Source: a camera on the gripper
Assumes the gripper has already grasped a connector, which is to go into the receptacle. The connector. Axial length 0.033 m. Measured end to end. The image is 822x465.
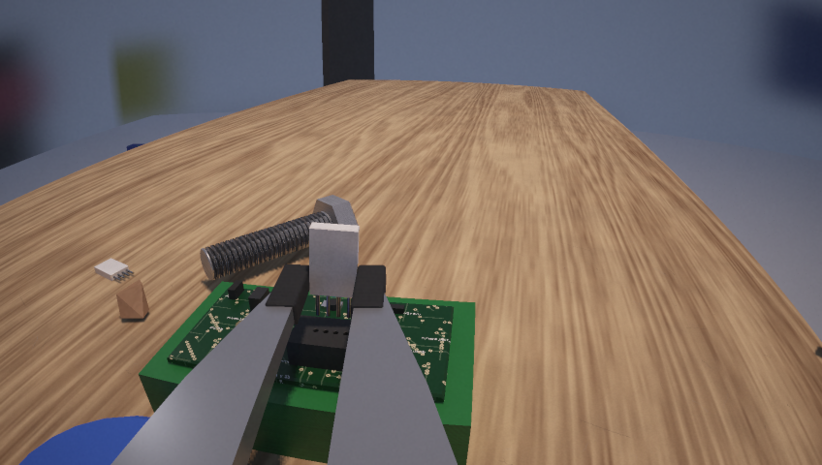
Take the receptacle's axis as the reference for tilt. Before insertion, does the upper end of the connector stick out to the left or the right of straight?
right

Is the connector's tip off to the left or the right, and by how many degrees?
The left, 5°

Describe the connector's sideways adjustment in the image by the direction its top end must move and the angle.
Left, 5°

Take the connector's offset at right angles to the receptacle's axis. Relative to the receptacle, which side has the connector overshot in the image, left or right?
Right

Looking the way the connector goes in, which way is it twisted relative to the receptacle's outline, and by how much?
Counterclockwise, 9°

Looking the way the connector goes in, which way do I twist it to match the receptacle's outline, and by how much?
Clockwise, 9°

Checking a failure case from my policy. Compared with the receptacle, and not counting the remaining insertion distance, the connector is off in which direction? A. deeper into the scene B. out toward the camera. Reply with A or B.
A

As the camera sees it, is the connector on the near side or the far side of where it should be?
the far side
